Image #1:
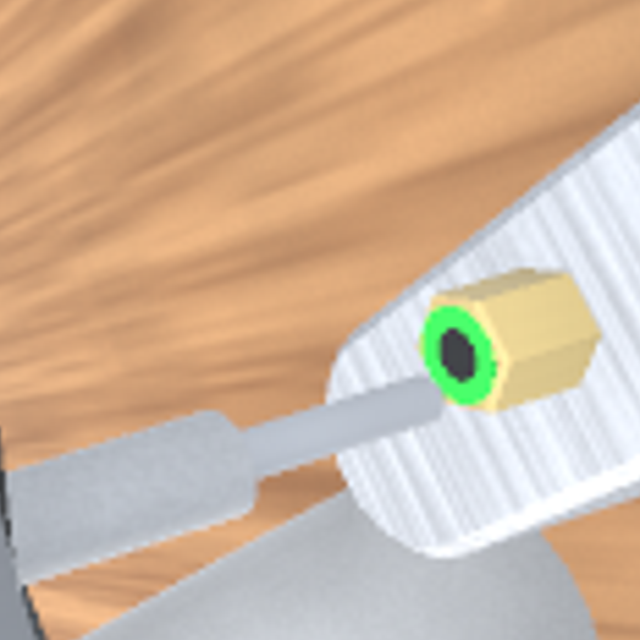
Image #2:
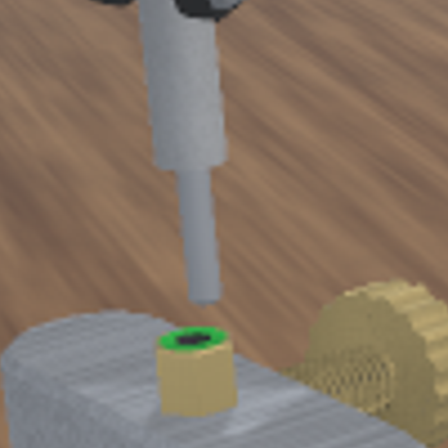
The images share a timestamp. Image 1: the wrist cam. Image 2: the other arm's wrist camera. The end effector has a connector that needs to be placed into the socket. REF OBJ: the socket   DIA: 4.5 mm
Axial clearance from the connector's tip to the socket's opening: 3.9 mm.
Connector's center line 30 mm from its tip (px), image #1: (80,507)
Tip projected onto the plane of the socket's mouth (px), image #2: (209,332)
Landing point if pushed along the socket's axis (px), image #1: (477,382)
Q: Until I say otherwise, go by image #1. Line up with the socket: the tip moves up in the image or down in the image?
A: Up
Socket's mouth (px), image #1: (457,355)
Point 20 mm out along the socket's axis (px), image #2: (176,182)
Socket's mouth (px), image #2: (192,339)
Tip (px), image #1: (432,396)
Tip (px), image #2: (206,302)
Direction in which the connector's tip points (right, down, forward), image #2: [0.06, 0.94, 0.34]
